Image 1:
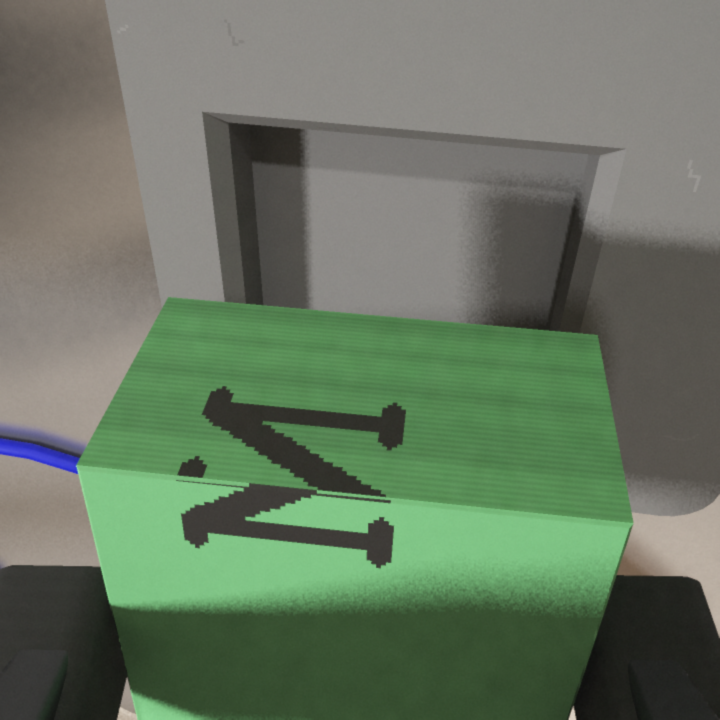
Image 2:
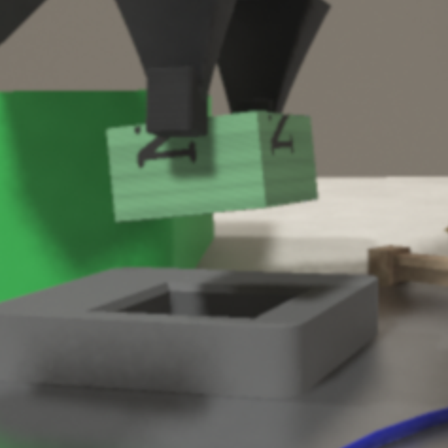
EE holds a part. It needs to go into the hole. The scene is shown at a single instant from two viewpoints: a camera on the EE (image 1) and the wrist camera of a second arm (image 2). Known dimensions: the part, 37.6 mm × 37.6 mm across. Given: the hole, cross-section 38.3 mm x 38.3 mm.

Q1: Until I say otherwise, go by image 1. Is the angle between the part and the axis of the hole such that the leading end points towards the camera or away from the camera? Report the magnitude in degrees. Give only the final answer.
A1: Away, 6.0 degrees
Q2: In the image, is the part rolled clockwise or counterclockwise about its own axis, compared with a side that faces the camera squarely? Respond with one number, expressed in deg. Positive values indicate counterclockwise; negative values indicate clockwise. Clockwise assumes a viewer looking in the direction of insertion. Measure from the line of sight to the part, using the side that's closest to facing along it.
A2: +3.9
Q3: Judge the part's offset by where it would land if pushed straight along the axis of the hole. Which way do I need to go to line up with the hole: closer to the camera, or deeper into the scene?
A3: Closer to the camera.
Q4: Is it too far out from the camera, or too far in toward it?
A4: Too far out from the camera, 5 mm.
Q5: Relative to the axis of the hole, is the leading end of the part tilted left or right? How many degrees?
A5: Left, 1.4 degrees
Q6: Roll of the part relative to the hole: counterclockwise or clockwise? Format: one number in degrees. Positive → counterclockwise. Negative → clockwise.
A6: 0.0
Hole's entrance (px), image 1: (398, 296)
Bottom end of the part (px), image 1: (371, 468)
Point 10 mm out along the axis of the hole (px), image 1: (387, 354)
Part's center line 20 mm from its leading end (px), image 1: (346, 639)
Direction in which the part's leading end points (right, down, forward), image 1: [0.11, -0.60, 0.79]
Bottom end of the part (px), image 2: (222, 210)
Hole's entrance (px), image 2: (206, 298)
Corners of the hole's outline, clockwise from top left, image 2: (97, 309), (170, 283), (304, 288), (249, 316)
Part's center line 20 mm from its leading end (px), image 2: (214, 129)
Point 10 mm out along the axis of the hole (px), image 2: (205, 258)
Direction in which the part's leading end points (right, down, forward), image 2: [0.10, 1.00, 0.00]
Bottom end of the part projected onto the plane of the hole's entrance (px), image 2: (223, 299)
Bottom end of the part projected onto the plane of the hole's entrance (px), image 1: (397, 327)
